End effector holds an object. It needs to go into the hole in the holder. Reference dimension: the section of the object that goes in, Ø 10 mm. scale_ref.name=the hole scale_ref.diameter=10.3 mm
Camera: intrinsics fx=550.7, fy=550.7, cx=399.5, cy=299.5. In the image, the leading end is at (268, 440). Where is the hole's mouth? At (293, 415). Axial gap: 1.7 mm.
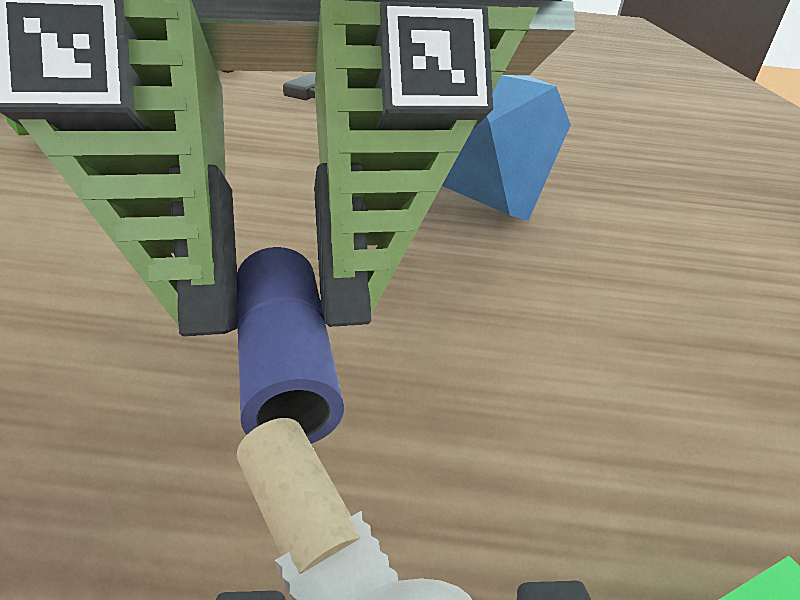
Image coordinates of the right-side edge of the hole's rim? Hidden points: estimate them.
(328, 410)
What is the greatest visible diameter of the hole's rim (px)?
71
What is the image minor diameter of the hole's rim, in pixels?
46
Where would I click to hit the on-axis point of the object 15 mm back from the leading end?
(313, 528)
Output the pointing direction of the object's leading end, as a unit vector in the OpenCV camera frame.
[-0.53, -0.63, 0.57]
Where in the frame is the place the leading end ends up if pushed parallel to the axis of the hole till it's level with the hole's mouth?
(267, 431)
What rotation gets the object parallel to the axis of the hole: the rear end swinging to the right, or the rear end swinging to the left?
Left
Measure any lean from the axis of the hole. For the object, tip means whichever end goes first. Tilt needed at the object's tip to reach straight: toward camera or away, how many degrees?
Away, 7°
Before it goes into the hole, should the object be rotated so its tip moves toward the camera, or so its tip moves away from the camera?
It should be rotated so its tip moves away from the camera.
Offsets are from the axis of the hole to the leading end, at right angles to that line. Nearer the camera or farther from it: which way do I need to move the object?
Nearer the camera.
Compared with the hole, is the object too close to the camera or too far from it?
Too far
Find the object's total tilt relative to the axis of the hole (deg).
20
